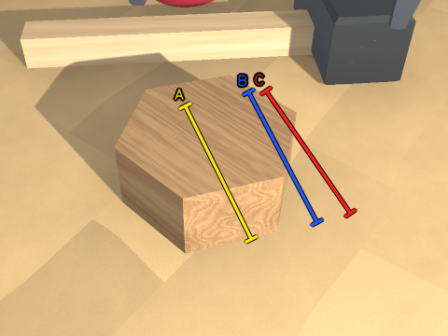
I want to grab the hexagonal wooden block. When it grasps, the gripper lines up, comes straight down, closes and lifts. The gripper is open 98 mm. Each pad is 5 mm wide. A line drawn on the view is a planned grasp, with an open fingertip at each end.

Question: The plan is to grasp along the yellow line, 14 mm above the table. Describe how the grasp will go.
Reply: It's held firmly, and lifts cleanly.
